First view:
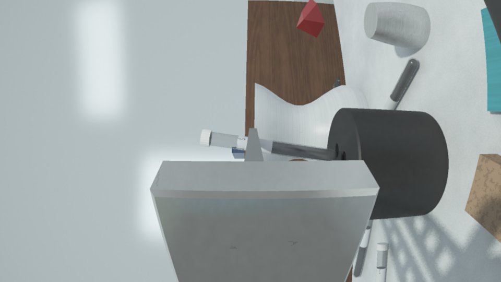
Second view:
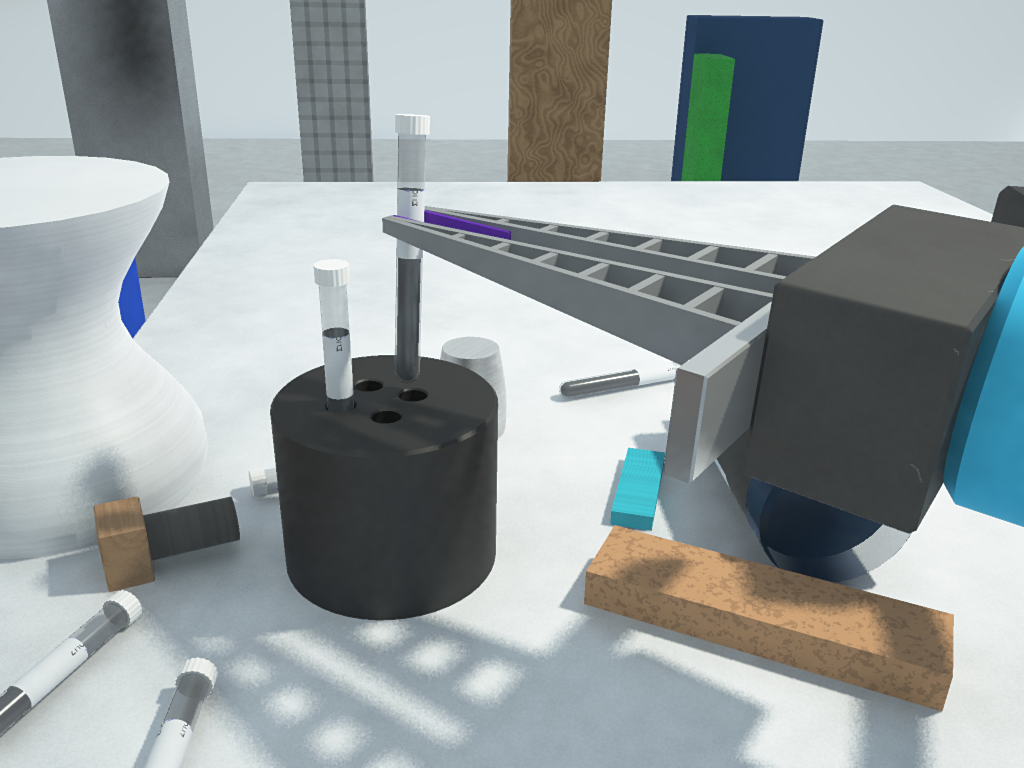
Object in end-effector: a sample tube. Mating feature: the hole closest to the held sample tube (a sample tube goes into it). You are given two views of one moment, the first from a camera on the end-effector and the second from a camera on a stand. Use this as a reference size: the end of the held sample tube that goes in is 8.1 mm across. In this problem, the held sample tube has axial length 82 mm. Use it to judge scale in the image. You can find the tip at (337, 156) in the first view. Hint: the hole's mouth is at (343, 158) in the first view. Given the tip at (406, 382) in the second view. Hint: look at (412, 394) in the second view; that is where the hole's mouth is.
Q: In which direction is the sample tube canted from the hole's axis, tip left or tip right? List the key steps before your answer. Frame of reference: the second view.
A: Tip at (406, 382)
50 mm back along its center line: (410, 225)
If it were straight, that would be at (402, 229)
The difference has a component of 8.4 px right
At about 3.36 px/mm, that's 8.4 / 3.36 = 2.5 mm
Its back end leans asin(2.5 / 50) = 3° that way, so its tip points left
=> Left

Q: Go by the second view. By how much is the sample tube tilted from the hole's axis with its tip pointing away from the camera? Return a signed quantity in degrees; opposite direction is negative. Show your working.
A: Tip at (406, 382)
50 mm back along its center line: (410, 225)
If it were straight, that would be at (402, 229)
The difference has a component of 5.5 px away from the camera
At about 0.91 px/mm, that's 5.5 / 0.91 = 6.0 mm
Its back end leans asin(6.0 / 50) = 7° that way, so its tip points toward the camera
=> -7

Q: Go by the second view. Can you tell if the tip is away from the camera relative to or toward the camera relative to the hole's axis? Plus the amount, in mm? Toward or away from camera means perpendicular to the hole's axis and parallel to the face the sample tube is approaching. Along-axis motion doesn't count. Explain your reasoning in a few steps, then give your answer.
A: The second view: tip at (406, 382), hole at (412, 394)
The first view: tip at (337, 156), hole at (343, 158)
Let g be the gap along the axis, d the offset away from the second view's camera, and s the offset to the right in the second view
s ≈ -1.8 mm
In the second view it looks 3.9 mm out along the axis: 0.9 g + 0.44 d = 3.9
In the first view it looks -1.4 mm across the axis (down is positive): -0.98 d - 0.19 s = -1.4
Solving: g = 3.5 mm, d = 1.8 mm
=> Away, 1.8 mm

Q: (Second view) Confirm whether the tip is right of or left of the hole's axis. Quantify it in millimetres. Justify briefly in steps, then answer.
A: Tip at (406, 382), hole at (412, 394)
Gap along the axis ≈ 3.5 mm
Pushed straight in, it lands at (407, 392)
Its miss has a component of 5.6 px left
Scale that way ≈ 3.14 px/mm
Offset = 5.6 / 3.14 = 1.8 mm
=> Left, 1.8 mm
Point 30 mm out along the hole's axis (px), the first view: (294, 158)
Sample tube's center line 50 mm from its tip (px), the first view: (255, 145)
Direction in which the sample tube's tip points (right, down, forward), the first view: [0.99, 0.14, 0.00]
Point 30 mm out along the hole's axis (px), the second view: (410, 306)
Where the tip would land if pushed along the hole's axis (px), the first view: (342, 156)
